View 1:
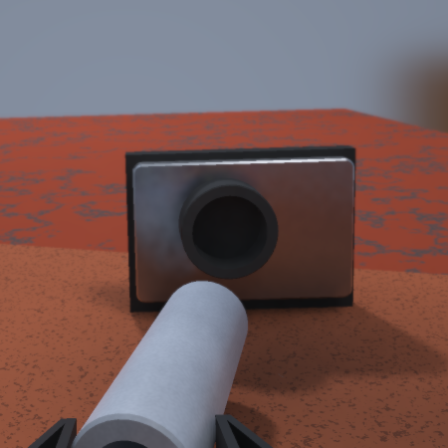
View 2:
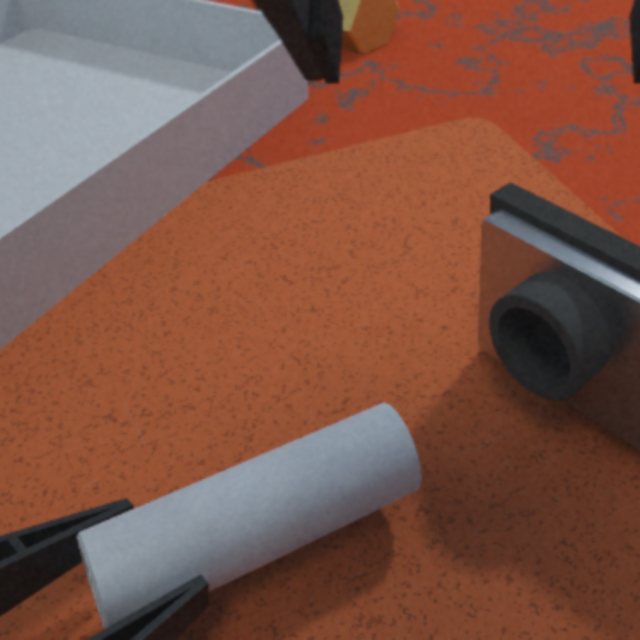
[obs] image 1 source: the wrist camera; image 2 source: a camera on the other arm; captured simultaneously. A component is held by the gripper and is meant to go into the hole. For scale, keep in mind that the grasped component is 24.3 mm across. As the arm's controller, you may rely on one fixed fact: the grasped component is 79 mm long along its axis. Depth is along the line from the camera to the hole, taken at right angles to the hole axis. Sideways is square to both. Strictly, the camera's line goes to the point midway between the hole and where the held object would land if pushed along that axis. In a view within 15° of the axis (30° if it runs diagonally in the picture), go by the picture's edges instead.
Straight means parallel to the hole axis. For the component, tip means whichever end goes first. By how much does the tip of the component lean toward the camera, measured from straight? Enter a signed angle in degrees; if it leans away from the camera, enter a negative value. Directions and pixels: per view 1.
-6°
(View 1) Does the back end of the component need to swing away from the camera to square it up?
Yes
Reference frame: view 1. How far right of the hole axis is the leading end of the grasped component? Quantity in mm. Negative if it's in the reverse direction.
-17.4
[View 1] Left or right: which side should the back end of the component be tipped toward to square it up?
Right
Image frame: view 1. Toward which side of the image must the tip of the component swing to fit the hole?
Left
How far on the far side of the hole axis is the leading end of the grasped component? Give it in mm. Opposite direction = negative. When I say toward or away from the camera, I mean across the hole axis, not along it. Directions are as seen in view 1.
10.5
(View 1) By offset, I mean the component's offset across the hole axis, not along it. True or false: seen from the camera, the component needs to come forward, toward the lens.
True
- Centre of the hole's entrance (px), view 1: [229, 232]
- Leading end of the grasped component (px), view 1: [205, 321]
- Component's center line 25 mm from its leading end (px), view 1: [188, 357]
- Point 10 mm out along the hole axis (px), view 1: [234, 240]
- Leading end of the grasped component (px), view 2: [398, 446]
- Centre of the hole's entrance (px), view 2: [533, 348]
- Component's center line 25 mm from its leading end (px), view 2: [311, 486]
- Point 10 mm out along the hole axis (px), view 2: [509, 367]
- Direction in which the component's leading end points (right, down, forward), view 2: [0.84, -0.25, 0.49]
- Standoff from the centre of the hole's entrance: 40.1 mm
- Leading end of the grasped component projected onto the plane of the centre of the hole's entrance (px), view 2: [496, 368]
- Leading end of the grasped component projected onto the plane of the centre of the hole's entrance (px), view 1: [193, 278]
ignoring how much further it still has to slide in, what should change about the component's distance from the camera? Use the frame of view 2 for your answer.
make it closer
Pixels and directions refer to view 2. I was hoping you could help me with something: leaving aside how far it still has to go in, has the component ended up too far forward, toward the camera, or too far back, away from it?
back
